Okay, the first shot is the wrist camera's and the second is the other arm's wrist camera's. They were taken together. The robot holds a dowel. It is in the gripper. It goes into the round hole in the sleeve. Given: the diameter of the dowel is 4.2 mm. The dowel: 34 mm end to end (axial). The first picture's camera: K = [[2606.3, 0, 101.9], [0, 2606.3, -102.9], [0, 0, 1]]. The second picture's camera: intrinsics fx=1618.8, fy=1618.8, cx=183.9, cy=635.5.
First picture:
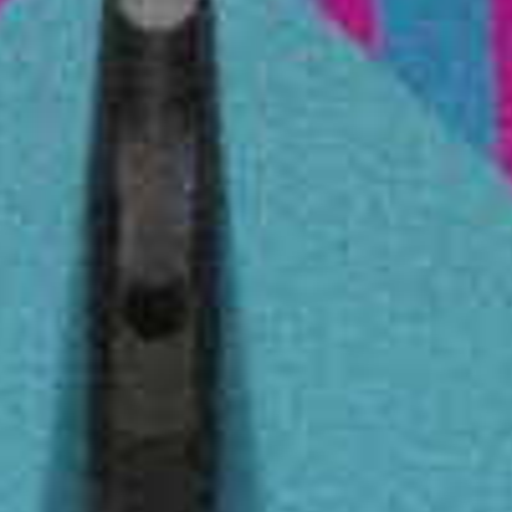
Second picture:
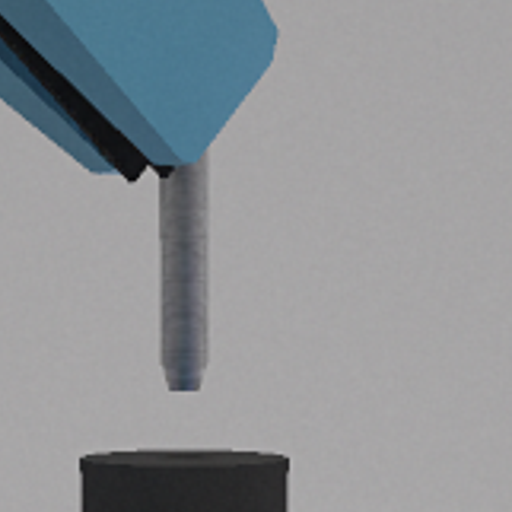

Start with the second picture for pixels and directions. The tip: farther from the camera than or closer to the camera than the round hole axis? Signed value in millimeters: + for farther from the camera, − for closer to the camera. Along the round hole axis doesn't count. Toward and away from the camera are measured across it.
0
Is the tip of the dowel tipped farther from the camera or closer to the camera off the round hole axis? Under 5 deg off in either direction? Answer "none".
none
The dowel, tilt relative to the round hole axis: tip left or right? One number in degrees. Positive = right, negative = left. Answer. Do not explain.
0
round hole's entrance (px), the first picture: [154, 305]
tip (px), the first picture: [154, 268]
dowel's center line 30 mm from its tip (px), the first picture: [157, 37]
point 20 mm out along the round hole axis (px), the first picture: [155, 167]
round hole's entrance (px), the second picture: [184, 457]
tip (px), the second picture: [184, 390]
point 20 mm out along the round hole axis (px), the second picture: [184, 221]
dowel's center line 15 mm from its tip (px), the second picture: [184, 211]
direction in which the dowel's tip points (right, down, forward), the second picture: [0.00, 0.98, 0.19]
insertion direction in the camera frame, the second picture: [0.00, 0.98, 0.19]
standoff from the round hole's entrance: 6 mm
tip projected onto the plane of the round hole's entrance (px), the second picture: [184, 457]
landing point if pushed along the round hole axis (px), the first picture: [154, 305]
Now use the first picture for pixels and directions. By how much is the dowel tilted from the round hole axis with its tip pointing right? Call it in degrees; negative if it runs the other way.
0
